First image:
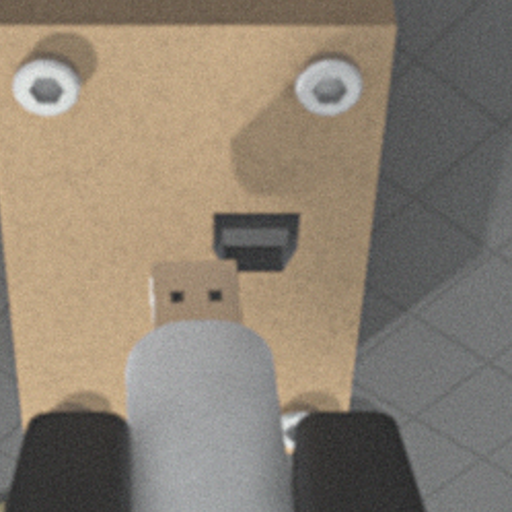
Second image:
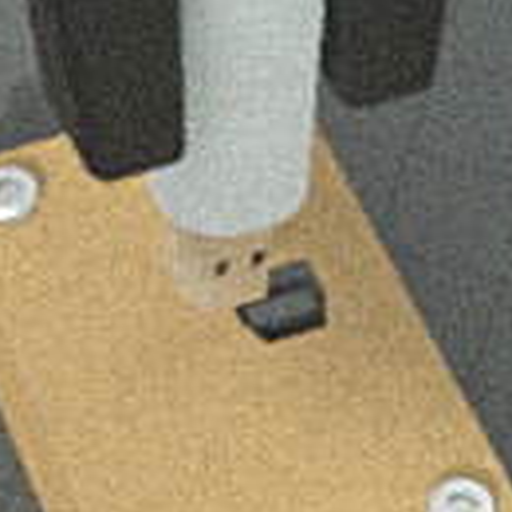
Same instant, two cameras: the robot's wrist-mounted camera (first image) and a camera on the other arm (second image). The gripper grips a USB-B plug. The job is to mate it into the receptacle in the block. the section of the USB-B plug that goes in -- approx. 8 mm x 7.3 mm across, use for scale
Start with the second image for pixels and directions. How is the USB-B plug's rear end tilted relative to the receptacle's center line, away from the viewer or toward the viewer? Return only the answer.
Away
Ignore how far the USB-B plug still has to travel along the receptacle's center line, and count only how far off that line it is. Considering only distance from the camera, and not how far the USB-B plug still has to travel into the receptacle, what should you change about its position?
Move it farther from the camera
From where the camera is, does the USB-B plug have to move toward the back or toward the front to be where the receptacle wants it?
back
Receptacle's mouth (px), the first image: (255, 242)
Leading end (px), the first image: (192, 290)
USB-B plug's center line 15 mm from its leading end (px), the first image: (201, 393)
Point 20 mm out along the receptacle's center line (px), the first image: (263, 391)
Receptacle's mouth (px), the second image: (280, 302)
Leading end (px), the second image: (220, 278)
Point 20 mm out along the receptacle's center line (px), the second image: (294, 168)
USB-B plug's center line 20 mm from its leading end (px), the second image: (230, 119)
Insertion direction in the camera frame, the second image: [0.00, 0.64, 0.77]
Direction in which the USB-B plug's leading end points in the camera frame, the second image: [-0.01, 0.72, 0.69]
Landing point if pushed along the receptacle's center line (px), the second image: (217, 322)
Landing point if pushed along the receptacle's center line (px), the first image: (192, 242)
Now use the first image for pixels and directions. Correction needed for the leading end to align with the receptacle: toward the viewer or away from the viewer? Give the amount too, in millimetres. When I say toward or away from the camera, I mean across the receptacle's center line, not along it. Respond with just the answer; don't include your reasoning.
0.3 mm away
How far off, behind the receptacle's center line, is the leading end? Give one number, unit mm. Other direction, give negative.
-0.3
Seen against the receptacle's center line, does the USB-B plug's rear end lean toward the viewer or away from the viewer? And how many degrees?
6° toward
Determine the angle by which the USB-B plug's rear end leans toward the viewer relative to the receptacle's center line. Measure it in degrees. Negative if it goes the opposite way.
6
